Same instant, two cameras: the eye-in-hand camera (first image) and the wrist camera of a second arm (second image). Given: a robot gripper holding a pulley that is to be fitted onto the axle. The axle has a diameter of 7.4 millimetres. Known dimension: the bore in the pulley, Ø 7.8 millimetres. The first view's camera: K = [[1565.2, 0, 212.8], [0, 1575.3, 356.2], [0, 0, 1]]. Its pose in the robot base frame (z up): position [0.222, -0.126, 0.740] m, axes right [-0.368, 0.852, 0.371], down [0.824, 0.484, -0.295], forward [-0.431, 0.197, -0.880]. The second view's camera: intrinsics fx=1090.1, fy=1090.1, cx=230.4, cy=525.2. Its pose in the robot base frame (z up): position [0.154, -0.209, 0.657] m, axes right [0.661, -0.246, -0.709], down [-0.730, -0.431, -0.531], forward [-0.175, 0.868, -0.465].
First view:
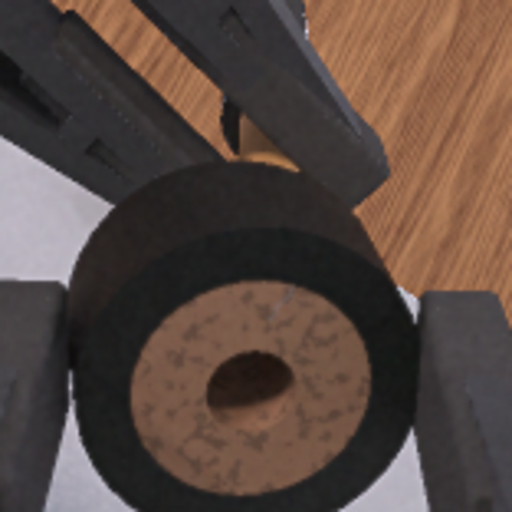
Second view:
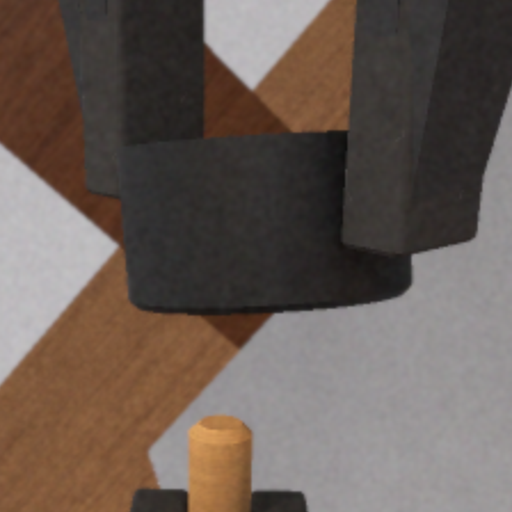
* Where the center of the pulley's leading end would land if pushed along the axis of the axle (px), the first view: (227, 252)
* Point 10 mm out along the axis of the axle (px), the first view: (272, 264)

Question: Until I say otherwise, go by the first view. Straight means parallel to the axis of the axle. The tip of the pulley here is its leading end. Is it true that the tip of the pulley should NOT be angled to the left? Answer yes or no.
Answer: yes

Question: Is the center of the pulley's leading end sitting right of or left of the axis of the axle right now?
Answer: Left

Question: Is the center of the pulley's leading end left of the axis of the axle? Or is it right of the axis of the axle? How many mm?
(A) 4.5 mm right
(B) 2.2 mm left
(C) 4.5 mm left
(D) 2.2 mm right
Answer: C
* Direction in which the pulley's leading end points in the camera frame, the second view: [0.06, 0.95, 0.30]
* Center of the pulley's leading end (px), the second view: (269, 298)
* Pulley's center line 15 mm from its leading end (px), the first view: (249, 386)

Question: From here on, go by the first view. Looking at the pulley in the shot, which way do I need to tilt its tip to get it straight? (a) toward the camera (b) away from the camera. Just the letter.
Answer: b

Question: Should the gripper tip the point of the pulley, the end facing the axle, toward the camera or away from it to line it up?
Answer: Away from it

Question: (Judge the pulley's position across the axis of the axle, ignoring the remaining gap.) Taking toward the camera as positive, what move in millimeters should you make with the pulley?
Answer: 2.6 mm

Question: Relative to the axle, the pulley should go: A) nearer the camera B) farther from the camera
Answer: A
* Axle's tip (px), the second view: (220, 422)
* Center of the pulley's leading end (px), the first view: (224, 308)
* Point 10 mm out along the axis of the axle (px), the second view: (222, 337)
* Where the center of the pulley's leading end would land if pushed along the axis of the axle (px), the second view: (265, 427)
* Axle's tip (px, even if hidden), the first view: (272, 228)
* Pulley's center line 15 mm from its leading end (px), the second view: (262, 150)
